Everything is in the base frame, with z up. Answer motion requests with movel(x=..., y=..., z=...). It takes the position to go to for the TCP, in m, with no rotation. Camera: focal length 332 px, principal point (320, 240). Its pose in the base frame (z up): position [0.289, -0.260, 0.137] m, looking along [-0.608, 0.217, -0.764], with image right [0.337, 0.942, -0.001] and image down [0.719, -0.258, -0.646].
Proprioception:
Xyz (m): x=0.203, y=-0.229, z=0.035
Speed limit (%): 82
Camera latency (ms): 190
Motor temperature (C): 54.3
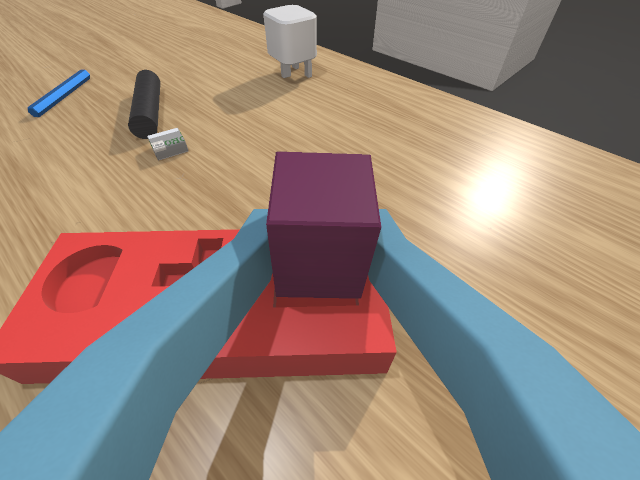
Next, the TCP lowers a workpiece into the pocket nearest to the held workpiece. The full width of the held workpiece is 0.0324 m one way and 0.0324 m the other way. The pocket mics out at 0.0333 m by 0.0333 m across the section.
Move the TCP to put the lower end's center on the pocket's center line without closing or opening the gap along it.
movel(x=0.203, y=-0.231, z=0.035)
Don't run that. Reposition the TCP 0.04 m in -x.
movel(x=0.163, y=-0.229, z=0.035)
